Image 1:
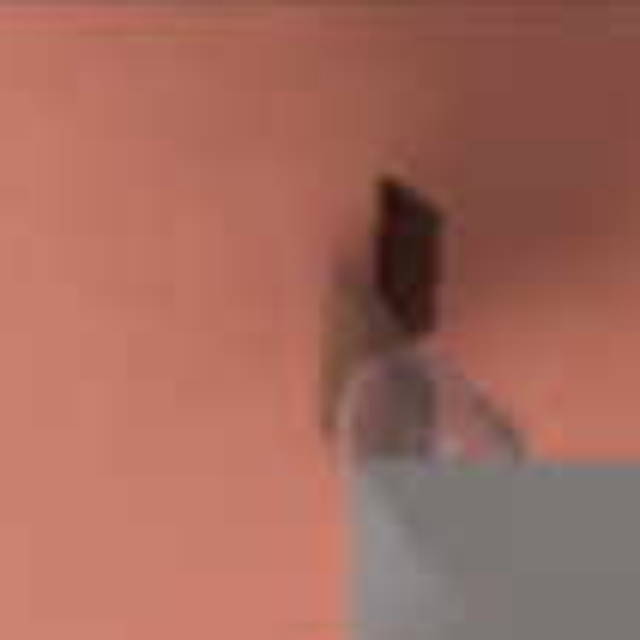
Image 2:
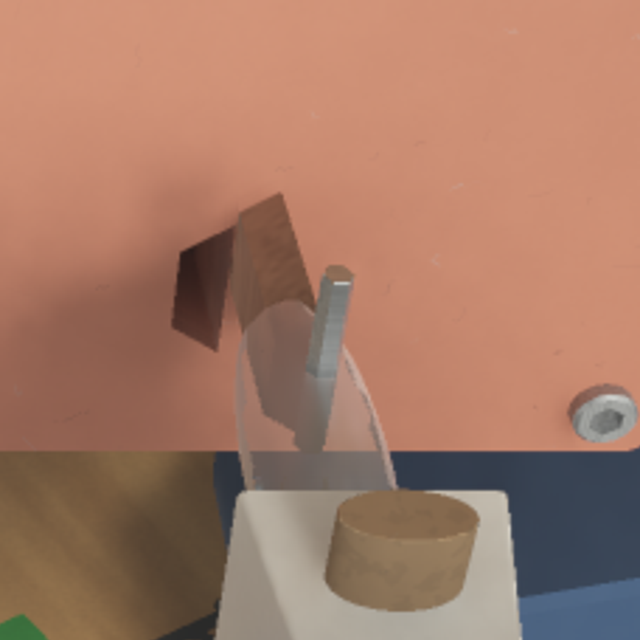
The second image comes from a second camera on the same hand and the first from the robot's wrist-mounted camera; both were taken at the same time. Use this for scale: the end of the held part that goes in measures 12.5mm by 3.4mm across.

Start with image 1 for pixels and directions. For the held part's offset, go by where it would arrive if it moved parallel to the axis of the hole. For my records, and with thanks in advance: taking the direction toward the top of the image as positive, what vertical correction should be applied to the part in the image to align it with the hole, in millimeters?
+5.1 mm

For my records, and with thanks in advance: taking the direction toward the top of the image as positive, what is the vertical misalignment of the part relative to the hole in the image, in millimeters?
-5.1 mm

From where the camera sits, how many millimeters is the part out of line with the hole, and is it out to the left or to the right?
4.1 mm, to the left

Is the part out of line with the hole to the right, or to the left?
left
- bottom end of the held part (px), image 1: (344, 340)
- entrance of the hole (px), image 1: (406, 270)
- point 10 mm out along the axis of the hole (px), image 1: (444, 326)
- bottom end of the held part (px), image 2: (252, 246)
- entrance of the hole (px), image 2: (200, 290)
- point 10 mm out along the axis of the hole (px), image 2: (218, 364)
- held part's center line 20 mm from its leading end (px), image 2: (296, 399)
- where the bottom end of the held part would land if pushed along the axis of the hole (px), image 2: (252, 245)
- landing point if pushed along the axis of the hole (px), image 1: (344, 339)
